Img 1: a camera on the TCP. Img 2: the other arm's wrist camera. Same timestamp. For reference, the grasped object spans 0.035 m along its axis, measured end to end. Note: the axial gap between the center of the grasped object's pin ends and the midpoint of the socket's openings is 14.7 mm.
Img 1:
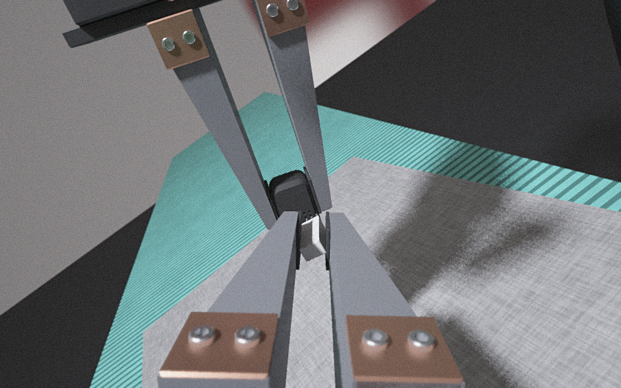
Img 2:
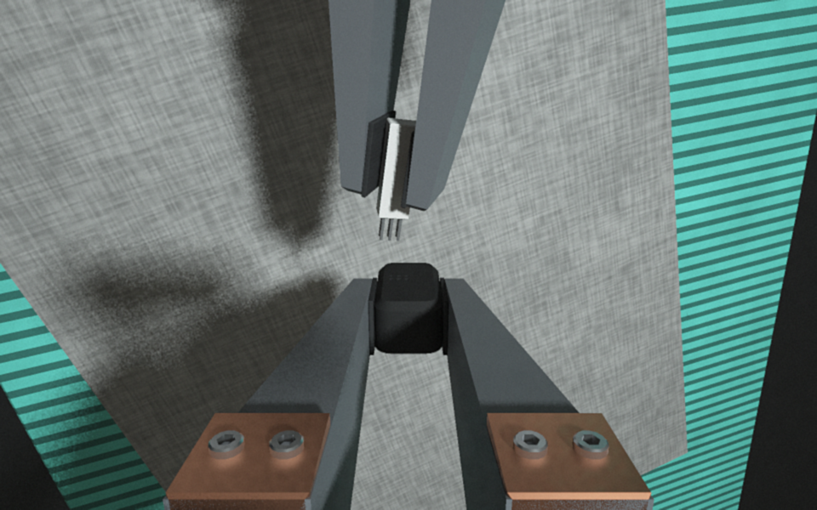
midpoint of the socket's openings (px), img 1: [305, 215]
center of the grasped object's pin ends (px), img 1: [313, 219]
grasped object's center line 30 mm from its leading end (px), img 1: [312, 246]
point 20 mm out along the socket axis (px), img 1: [311, 233]
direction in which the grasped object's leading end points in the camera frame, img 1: [0.01, -0.29, 0.96]
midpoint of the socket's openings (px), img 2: [398, 277]
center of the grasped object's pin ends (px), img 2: [388, 238]
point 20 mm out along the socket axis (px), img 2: [398, 216]
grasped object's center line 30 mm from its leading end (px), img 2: [402, 140]
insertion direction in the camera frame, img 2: [0.00, 0.94, 0.35]
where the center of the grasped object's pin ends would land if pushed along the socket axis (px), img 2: [389, 282]
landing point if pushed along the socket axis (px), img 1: [308, 206]

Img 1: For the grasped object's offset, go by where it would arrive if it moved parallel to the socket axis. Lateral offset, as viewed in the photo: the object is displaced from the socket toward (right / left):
Right

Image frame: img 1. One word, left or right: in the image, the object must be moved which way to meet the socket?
left

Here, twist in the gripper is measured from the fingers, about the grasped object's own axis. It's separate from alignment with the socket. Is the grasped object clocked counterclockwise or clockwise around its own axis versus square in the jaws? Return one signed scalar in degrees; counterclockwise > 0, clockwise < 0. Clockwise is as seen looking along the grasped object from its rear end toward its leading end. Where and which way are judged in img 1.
+29

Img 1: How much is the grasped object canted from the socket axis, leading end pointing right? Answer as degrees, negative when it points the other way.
+8

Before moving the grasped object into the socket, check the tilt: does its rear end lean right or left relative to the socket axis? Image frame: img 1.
left

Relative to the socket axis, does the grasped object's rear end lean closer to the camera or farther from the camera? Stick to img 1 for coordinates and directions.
closer

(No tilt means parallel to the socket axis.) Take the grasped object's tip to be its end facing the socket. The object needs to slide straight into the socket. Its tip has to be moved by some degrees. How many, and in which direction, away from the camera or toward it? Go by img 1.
8 degrees, toward the camera.

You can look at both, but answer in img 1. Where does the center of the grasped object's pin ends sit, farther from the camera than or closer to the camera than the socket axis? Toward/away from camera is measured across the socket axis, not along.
closer

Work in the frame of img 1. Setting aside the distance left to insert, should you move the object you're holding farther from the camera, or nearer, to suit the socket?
Farther
